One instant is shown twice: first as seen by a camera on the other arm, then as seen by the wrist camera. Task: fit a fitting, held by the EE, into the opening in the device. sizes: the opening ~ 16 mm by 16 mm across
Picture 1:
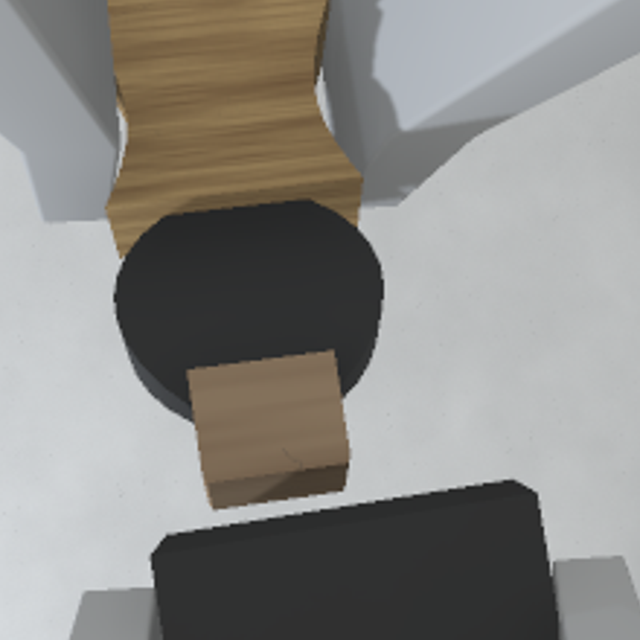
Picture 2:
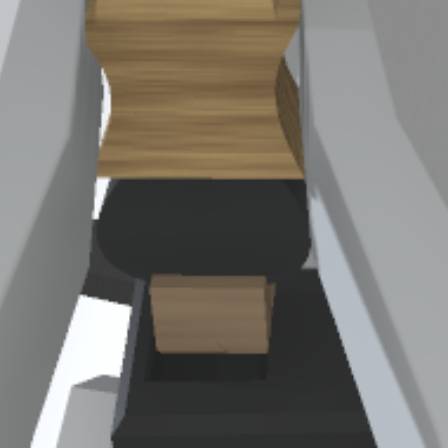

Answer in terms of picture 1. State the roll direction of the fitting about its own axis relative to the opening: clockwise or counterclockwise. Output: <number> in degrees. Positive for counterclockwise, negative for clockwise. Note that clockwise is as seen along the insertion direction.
-1.8
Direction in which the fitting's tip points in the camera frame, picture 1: [0.17, 0.97, -0.19]
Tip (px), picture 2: [219, 313]
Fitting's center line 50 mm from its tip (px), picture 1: [214, 65]
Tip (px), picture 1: [278, 487]
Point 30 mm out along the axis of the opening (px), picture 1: [224, 255]
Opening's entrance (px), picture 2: [210, 329]
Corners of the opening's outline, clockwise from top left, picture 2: [162, 285], [267, 283], [261, 375], [149, 377]
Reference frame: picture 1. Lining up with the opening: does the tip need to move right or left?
Left
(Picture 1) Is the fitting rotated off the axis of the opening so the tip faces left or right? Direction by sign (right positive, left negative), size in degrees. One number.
-0.7
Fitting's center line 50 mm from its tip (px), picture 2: [195, 20]
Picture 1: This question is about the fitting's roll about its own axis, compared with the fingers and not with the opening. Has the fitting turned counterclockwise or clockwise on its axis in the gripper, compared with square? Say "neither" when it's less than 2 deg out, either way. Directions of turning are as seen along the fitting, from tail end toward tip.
Clockwise
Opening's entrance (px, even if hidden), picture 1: [268, 525]
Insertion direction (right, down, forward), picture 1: [0.17, 0.98, -0.06]
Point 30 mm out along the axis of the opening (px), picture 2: [188, 186]
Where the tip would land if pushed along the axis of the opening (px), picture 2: [221, 330]
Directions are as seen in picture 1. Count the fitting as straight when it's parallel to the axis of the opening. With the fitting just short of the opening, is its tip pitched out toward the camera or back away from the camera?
Out toward the camera
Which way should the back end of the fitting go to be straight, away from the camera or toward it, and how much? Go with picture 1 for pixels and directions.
Toward the camera, 7.7 degrees.
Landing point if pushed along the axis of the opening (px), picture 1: [284, 522]
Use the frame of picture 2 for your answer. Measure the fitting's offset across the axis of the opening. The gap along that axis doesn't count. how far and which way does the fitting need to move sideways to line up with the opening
1.6 mm left
